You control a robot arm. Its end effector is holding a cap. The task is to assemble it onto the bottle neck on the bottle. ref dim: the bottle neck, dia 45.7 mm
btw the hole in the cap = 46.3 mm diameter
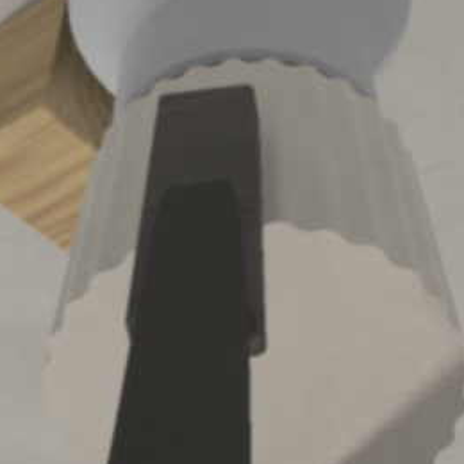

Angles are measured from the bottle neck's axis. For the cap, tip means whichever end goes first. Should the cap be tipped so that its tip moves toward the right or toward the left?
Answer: Its tip should move toward the left.
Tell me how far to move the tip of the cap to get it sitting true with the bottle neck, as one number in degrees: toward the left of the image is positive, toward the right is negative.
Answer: 2°
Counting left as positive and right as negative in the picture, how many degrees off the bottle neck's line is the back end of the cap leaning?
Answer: 2°
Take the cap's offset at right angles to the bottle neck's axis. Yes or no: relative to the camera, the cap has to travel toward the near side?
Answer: No
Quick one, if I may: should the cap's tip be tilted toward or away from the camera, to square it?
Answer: Toward
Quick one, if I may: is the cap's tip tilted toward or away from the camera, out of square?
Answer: Away
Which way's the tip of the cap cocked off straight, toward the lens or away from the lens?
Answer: Away
